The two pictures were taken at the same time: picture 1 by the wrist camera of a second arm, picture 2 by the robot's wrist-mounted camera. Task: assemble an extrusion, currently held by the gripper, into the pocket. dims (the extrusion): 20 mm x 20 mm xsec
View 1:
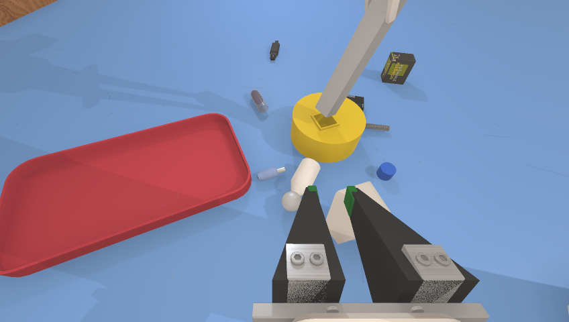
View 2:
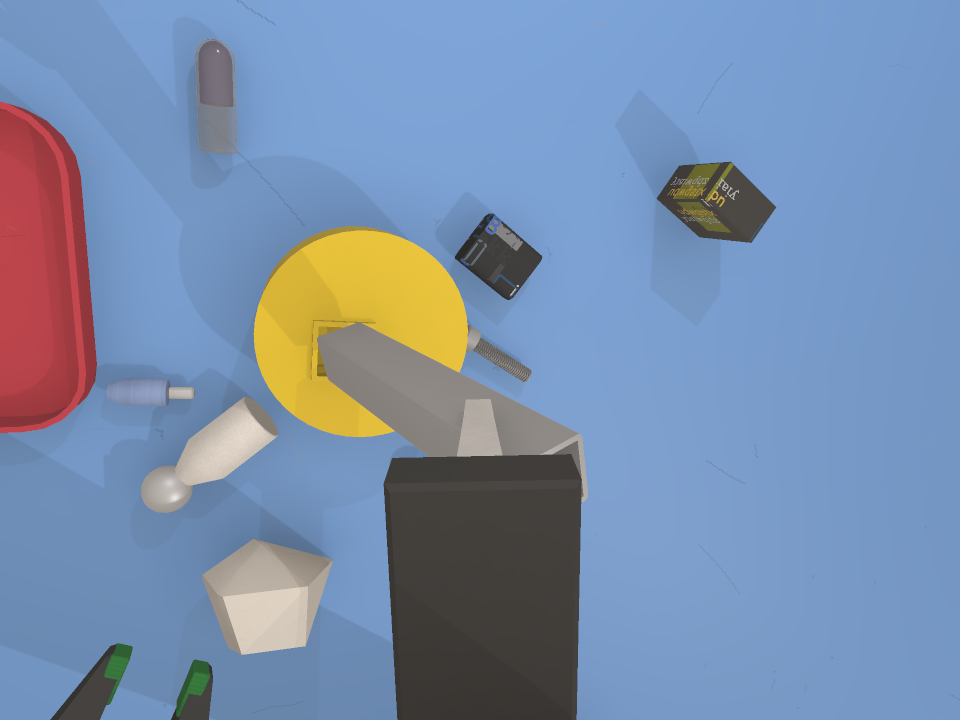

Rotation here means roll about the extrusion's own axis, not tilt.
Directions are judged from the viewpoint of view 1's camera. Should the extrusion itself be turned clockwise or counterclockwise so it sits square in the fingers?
Clockwise
